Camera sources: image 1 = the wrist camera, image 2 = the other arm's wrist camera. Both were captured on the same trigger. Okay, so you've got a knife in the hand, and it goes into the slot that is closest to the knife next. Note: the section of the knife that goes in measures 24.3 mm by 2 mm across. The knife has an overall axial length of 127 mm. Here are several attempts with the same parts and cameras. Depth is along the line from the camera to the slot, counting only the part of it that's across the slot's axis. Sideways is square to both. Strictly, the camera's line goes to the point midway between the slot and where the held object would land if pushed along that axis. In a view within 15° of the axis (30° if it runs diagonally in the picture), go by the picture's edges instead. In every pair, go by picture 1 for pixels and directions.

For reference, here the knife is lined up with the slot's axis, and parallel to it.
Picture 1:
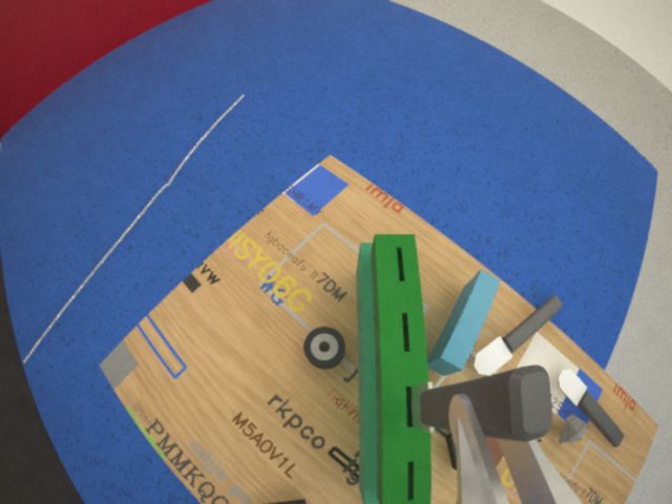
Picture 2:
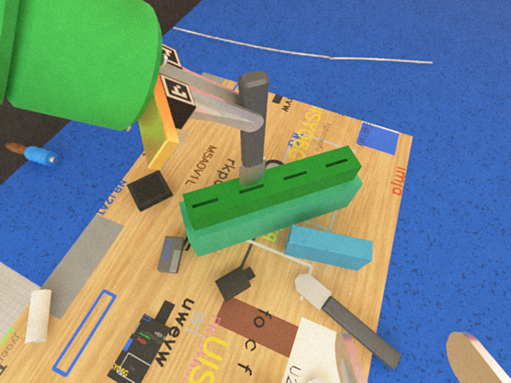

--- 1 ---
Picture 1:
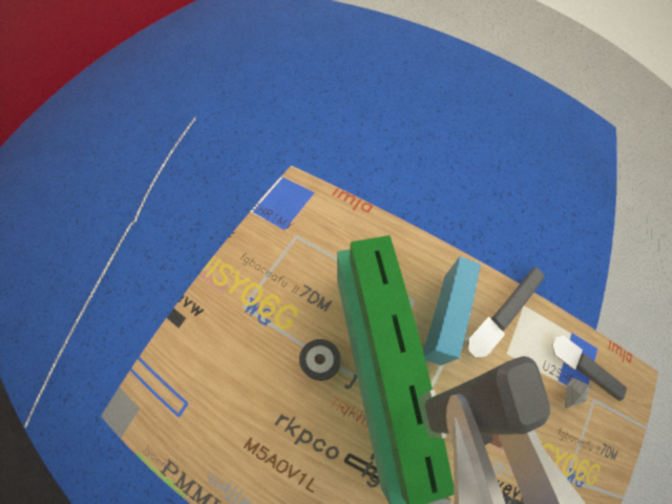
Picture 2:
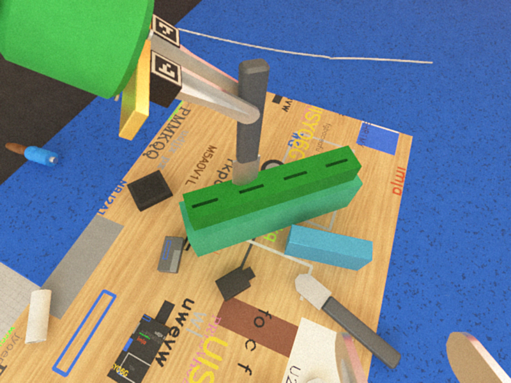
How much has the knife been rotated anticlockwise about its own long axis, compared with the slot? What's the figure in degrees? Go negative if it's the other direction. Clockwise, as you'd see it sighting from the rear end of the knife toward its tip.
0
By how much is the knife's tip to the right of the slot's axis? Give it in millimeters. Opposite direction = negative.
+1
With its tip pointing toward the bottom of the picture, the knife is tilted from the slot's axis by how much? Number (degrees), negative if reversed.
+4
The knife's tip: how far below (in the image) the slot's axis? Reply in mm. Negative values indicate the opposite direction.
+7
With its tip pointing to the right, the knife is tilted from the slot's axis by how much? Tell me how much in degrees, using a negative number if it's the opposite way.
+4
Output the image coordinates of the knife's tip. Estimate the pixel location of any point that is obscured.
(422, 416)
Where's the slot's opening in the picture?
(416, 405)
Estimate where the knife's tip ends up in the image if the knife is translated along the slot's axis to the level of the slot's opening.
(417, 416)
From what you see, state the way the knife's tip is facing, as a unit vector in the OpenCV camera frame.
[0.06, 0.51, 0.86]

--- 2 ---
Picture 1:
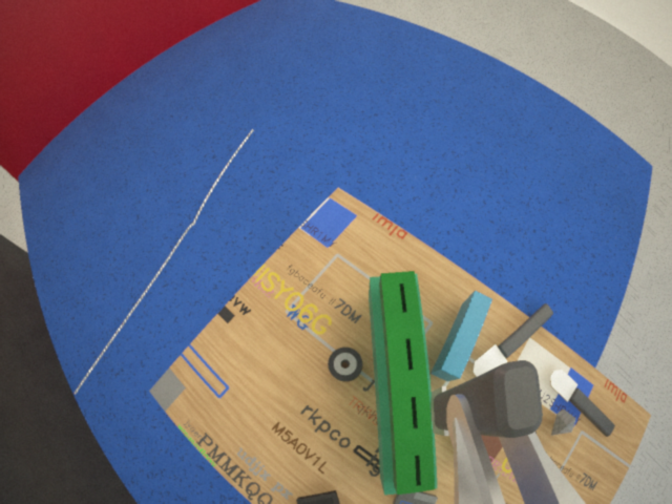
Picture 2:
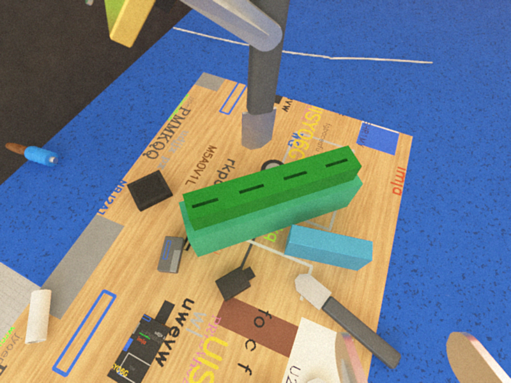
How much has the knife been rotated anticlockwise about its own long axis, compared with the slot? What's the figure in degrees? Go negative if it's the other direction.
-2
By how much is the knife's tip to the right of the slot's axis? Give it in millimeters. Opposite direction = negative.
0
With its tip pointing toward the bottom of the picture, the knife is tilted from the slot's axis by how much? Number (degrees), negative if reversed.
+4
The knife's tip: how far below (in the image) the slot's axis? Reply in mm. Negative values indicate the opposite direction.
-3
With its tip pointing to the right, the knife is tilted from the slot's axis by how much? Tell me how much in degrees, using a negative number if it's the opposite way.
+3
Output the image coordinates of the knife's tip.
(432, 412)
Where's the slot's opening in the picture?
(414, 412)
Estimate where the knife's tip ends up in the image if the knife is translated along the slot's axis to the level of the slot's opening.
(414, 409)
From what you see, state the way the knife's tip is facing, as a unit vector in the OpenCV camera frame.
[0.12, 0.49, 0.86]

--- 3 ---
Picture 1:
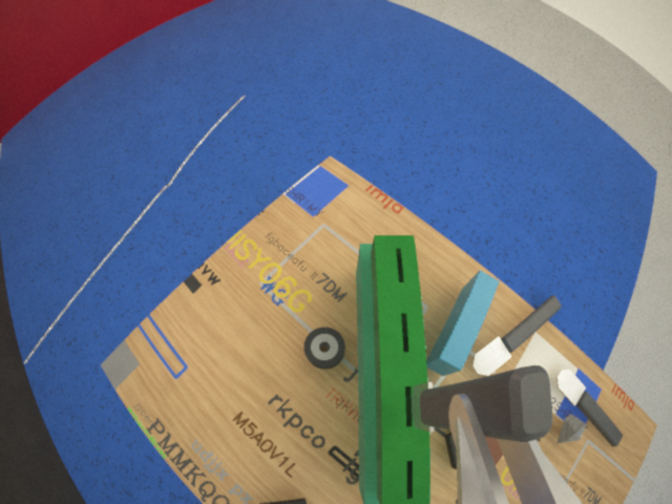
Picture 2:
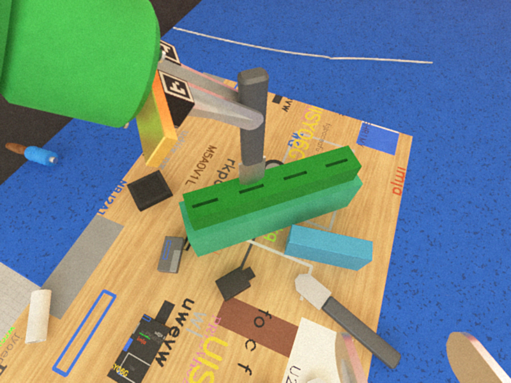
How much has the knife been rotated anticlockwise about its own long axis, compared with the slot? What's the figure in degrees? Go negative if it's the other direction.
0
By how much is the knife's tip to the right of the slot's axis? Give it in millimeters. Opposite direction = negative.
0
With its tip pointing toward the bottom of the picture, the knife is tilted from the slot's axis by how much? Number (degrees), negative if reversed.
0
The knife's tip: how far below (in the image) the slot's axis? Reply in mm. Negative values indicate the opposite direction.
0
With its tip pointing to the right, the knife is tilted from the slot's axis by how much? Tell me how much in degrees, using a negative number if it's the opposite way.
0
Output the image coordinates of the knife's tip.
(412, 406)
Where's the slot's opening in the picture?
(408, 406)
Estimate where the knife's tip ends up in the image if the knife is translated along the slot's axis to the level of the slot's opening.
(408, 406)
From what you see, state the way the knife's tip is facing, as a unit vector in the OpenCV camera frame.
[0.00, 0.45, 0.90]

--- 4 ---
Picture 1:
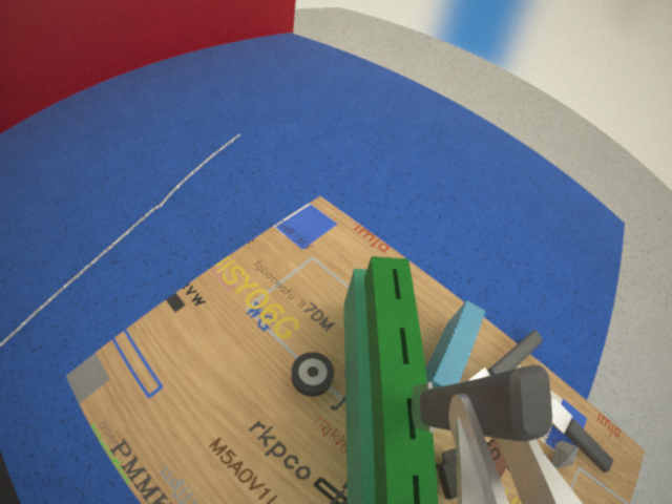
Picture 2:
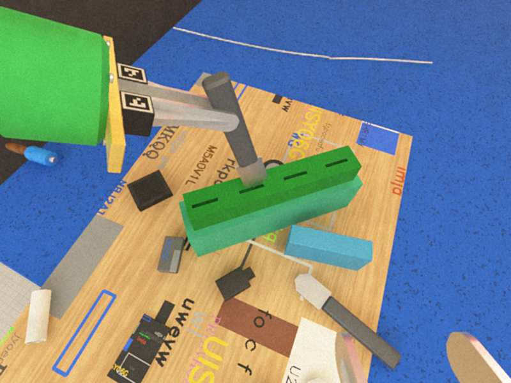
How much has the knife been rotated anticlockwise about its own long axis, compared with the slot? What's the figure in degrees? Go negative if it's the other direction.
0
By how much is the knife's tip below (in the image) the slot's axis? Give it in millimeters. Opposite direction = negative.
-6
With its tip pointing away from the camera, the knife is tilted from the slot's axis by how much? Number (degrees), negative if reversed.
+12
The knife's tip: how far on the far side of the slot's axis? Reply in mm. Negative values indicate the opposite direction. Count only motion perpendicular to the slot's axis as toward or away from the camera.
+3
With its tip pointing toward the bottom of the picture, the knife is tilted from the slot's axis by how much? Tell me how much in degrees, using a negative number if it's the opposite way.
-8
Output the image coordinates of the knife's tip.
(412, 407)
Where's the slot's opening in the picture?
(411, 418)
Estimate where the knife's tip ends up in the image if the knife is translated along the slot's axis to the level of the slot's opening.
(410, 408)
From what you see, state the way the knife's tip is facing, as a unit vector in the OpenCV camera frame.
[0.00, 0.45, 0.89]

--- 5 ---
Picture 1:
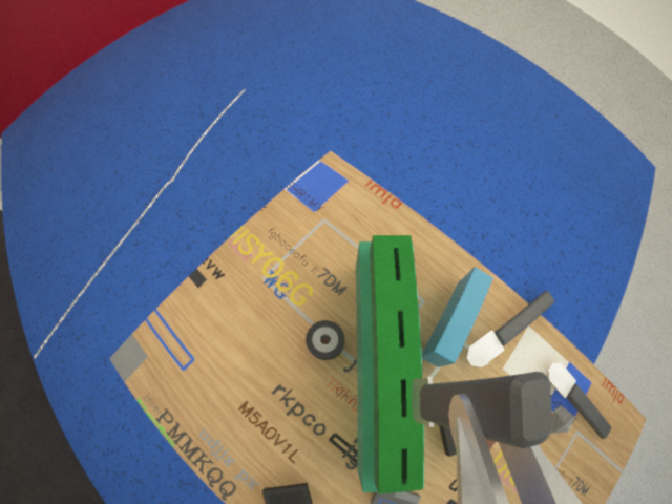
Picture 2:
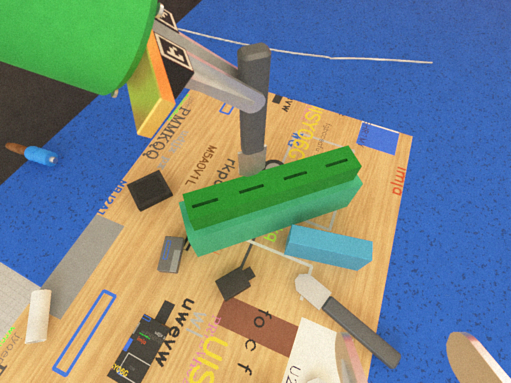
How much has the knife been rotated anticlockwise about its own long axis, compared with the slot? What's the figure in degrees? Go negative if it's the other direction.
0
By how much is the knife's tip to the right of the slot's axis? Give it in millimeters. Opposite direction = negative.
0
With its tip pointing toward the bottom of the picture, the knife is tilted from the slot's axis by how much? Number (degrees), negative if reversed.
0
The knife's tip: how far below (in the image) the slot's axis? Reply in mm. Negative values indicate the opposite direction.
0
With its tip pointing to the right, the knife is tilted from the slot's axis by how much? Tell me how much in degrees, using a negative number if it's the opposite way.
0
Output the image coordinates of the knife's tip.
(412, 399)
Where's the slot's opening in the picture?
(403, 398)
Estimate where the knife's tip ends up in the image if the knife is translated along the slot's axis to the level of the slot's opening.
(403, 398)
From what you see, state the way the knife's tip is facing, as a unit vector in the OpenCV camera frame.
[0.00, 0.40, 0.91]
